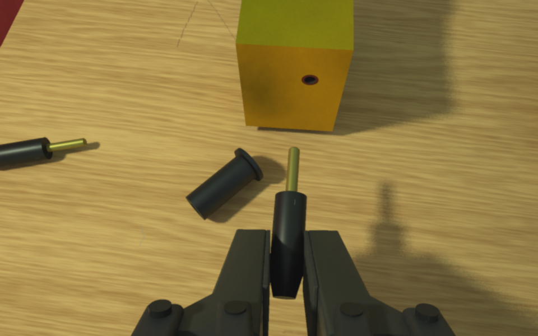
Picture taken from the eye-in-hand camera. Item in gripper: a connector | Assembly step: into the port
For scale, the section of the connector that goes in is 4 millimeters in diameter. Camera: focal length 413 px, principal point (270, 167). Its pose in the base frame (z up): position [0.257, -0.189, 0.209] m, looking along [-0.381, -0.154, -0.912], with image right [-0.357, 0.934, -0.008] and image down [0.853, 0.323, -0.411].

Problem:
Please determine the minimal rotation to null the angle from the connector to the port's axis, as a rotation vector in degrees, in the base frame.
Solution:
[0, 0, 0]

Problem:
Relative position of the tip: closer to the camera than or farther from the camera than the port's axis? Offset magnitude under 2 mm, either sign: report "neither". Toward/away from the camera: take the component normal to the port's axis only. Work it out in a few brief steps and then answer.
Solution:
Tip at (294, 148), port at (310, 80)
Gap along the axis ≈ 32.0 mm
Pushed straight in, it lands at (298, 74)
Its miss has a component of 5.2 px closer to the camera
Scale that way ≈ 1.58 px/mm
Offset = 5.2 / 1.58 = 3.3 mm
Final answer: closer

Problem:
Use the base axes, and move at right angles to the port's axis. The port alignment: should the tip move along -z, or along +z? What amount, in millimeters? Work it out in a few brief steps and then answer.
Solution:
Move right ≈ 4.4 mm, along [-0.28, 0.96, 0.03]
Move farther from the camera ≈ 3.3 mm, along [-0.01, 0.03, -1.00]
z: 4.4 × 0.03 + 3.3 × -1.0 = -3.2 mm
Final answer: -z, 3.2 mm

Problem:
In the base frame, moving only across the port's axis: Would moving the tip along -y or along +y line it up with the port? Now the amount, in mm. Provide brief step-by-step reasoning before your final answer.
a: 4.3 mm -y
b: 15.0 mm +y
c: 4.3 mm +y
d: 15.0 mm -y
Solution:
Move right ≈ 4.4 mm, along [-0.28, 0.96, 0.03]
Move farther from the camera ≈ 3.3 mm, along [-0.01, 0.03, -1.00]
y: 4.4 × 0.96 + 3.3 × 0.03 = 4.3 mm
Final answer: c

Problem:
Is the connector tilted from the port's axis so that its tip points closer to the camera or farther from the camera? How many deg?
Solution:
0 degrees

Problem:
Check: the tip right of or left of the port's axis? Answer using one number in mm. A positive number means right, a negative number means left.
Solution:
-4.4

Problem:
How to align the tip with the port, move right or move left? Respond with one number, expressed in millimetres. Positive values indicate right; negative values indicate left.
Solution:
4.4

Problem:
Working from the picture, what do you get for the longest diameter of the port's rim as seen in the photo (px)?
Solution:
12 px

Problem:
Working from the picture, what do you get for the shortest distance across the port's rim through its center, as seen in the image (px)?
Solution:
7 px

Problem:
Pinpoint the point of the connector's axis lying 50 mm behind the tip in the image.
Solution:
(284, 295)

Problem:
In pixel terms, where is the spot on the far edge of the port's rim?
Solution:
(309, 83)

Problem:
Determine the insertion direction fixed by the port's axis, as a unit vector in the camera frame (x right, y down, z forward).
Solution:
[0.08, -0.91, 0.41]

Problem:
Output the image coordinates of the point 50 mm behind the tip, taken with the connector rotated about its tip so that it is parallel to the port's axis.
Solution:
(285, 295)
